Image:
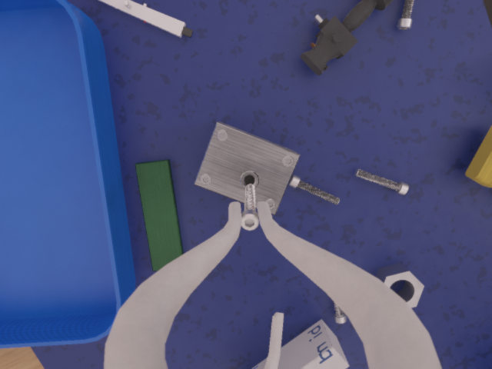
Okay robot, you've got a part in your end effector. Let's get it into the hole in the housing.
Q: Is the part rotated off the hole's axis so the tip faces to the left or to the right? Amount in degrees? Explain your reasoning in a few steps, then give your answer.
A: Tip at (250, 188)
30 mm back along its center line: (249, 218)
If it were straight, that would be at (252, 202)
The difference has a component of 3.1 px to the left
At about 2.42 px/mm, that's 3.1 / 2.42 = 1.3 mm
Its rear end leans asin(1.3 / 30) = 2° that way, so its tip points to the right
Answer: right, 2°
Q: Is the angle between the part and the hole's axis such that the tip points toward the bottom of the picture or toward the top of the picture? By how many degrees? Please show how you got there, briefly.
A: Tip at (250, 188)
30 mm back along its center line: (249, 218)
If it were straight, that would be at (252, 202)
The difference has a component of 16.1 px toward the bottom of the picture
At about 2.34 px/mm, that's 16.1 / 2.34 = 6.9 mm
Its rear end leans asin(6.9 / 30) = 13° that way, so its tip points toward the top of the picture
Answer: up, 13°
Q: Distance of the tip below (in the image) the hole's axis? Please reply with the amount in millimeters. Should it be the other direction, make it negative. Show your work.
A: Tip at (250, 188), hole at (249, 180)
Gap along the axis ≈ 19.7 mm
Pushed straight in, it lands at (249, 181)
Its miss has a component of 0.7 px toward the bottom of the picture
Scale that way ≈ 1.8 px/mm
Offset = 0.7 / 1.8 = 0.4 mm
Answer: 0.4
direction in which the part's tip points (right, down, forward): [0.05, -0.41, 0.91]
